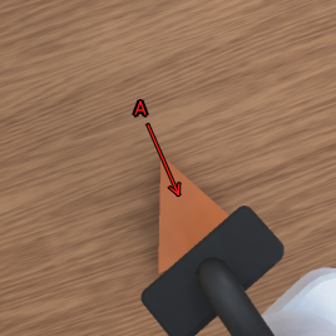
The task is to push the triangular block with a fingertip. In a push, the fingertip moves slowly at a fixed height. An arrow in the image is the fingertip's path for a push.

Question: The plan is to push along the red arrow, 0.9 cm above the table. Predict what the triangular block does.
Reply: It slides along with almost no turn.
